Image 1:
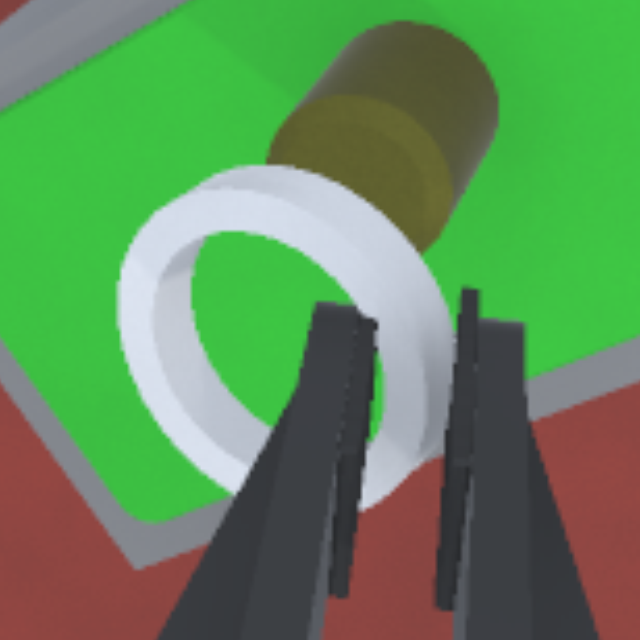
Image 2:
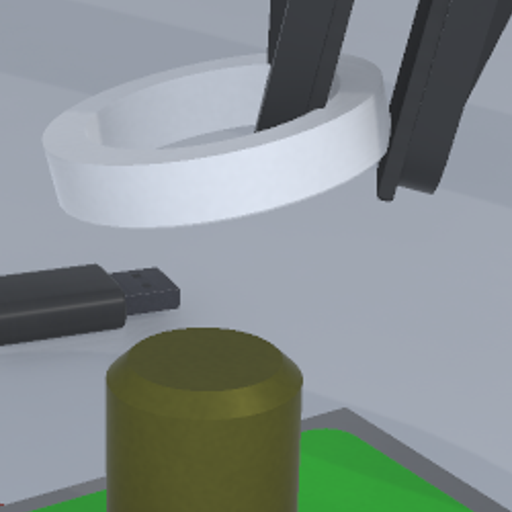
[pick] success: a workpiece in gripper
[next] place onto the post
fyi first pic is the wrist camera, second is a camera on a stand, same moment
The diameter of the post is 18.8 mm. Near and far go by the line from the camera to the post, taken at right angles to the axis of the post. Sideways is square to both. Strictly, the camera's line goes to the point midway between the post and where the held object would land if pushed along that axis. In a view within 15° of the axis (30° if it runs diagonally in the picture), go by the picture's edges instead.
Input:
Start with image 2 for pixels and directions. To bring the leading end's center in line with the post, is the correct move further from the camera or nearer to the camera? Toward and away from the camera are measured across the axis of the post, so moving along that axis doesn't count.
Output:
further
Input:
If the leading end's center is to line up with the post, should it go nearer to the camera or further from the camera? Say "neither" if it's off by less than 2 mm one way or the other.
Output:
further
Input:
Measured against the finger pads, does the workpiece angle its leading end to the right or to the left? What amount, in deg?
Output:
26° right
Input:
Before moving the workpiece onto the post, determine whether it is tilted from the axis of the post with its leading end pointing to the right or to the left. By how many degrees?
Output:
13° right
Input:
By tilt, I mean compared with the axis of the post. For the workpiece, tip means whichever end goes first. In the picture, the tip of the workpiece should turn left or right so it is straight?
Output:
left
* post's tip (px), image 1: x=351, y=193
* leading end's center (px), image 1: x=301, y=329
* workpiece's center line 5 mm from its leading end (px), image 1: x=270, y=353
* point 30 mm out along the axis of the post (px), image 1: x=247, y=346
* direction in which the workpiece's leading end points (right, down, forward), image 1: [0.56, -0.38, 0.74]
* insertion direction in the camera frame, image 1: [0.35, -0.45, 0.82]
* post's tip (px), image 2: x=205, y=358
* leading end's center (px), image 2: x=228, y=165
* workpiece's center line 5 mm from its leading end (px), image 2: x=216, y=114
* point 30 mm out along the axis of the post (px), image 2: x=210, y=62
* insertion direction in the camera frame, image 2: [-0.11, 0.91, 0.39]
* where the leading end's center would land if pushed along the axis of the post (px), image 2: x=224, y=371
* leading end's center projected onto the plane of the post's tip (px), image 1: x=369, y=223
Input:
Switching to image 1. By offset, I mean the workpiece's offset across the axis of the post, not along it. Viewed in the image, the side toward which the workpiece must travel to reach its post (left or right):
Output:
Left
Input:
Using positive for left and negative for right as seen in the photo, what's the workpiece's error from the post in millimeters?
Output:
-3 mm
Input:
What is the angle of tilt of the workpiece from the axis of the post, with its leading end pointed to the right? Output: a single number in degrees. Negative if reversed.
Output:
+13
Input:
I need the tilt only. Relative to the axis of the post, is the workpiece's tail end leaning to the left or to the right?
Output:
left
